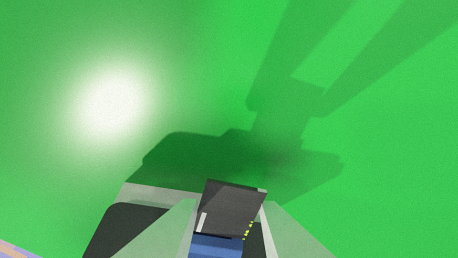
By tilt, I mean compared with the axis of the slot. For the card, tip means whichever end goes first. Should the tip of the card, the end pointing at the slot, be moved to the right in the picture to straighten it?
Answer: Yes
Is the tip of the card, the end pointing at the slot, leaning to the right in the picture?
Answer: No
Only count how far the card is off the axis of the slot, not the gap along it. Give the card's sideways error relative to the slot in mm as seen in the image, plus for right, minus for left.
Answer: +7 mm
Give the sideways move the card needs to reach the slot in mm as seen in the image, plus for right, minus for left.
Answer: -7 mm
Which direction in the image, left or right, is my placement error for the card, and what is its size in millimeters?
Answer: Right, 7 mm
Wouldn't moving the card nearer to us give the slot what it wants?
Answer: No
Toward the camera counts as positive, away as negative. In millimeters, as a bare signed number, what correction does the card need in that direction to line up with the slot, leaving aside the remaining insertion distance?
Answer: -1
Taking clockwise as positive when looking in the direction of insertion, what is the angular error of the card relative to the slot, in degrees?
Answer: -4°
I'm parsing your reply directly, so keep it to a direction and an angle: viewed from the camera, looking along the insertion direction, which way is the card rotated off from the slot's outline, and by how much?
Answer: counterclockwise 4°
